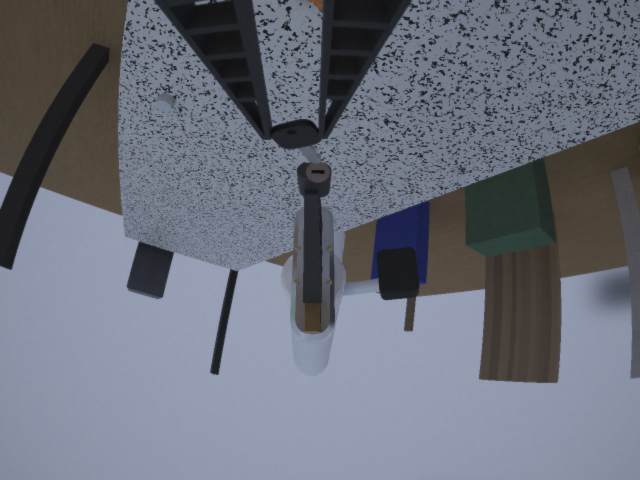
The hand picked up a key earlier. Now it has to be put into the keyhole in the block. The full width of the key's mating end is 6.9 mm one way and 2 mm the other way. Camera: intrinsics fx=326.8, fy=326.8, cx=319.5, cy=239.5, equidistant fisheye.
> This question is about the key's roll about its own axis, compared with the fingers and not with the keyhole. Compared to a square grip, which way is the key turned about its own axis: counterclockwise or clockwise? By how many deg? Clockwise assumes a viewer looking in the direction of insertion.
Counterclockwise, 4 degrees

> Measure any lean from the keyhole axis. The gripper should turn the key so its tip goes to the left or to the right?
So the tip goes to the left.

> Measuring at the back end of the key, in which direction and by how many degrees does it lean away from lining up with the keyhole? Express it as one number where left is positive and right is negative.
+18°

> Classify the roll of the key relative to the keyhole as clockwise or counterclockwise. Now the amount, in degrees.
Counterclockwise, 4 degrees

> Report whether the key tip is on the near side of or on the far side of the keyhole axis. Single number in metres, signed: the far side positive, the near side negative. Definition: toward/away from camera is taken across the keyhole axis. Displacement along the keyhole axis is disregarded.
-0.0001

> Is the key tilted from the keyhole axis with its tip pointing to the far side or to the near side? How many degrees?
Far side, 5 degrees
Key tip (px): (318, 161)
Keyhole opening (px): (317, 171)
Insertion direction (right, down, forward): [-0.01, 0.24, 0.97]
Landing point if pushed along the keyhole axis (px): (317, 172)
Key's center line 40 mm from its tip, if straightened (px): (318, 116)
